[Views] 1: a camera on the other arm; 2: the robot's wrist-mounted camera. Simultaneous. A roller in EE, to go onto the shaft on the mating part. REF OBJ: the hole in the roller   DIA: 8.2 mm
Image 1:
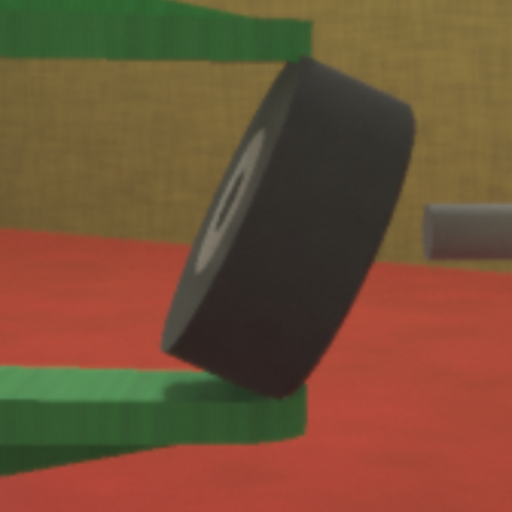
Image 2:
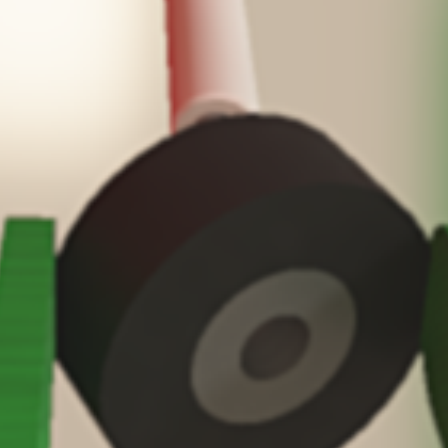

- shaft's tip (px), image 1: [427, 232]
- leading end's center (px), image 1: [344, 253]
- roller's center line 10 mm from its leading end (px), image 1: [268, 218]
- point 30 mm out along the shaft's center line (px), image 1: [174, 233]
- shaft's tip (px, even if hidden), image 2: [225, 227]
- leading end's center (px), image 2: [207, 265]
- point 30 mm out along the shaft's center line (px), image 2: [242, 399]
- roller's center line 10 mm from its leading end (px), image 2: [251, 319]
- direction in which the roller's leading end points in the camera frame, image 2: [-0.40, -0.45, 0.80]
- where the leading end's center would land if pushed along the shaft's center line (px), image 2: [203, 216]
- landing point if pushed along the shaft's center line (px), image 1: [425, 252]
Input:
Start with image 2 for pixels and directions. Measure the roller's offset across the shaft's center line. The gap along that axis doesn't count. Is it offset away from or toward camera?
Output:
Toward
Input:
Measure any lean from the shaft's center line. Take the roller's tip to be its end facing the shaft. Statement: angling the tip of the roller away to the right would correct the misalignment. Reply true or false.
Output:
true
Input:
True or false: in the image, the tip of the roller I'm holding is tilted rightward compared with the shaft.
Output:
False
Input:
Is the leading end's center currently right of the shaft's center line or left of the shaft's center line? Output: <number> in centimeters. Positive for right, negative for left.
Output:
-0.24
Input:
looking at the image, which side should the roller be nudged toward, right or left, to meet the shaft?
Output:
right
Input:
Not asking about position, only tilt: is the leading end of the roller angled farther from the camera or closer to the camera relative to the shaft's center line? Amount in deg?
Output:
4 degrees closer
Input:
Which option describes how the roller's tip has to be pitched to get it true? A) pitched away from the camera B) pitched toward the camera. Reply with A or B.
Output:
A
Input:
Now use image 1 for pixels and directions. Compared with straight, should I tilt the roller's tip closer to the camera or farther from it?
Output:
Closer to the camera.
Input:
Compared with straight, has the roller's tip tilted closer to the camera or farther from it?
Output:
Farther from the camera.
